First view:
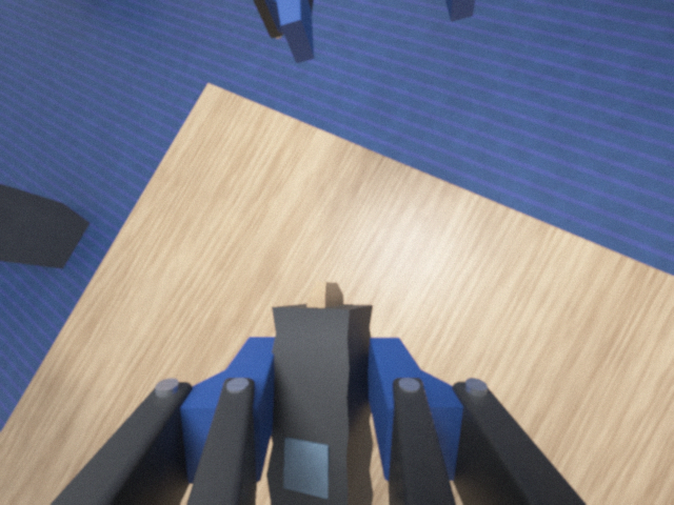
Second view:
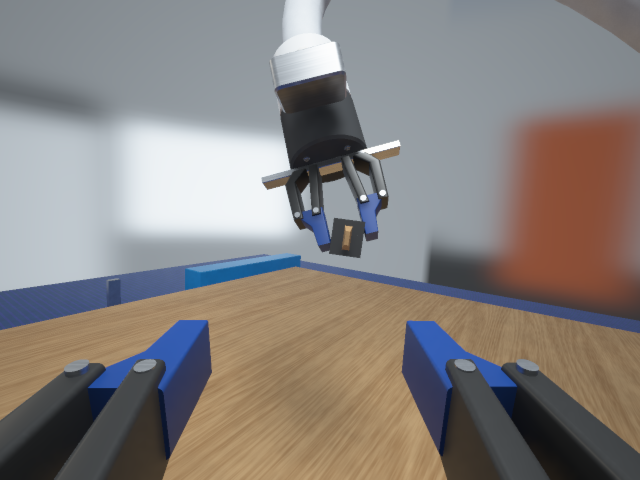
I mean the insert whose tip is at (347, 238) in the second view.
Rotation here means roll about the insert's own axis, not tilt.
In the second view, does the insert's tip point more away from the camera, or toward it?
Toward

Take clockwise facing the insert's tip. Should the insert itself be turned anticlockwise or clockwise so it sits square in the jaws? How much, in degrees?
22° anticlockwise

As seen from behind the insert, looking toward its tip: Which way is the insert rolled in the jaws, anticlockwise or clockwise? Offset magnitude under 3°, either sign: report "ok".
Anticlockwise
